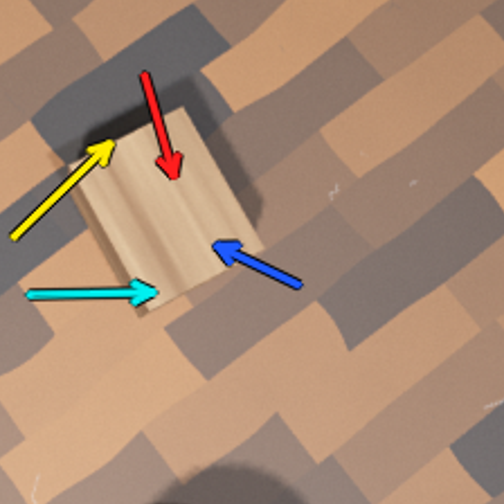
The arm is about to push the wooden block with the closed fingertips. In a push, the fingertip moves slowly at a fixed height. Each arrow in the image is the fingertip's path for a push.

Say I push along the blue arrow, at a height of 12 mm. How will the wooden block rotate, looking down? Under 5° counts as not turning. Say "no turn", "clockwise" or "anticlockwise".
no turn

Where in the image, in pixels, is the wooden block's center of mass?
(160, 216)

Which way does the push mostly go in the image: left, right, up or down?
left

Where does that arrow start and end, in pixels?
From (298, 284) to (217, 246)
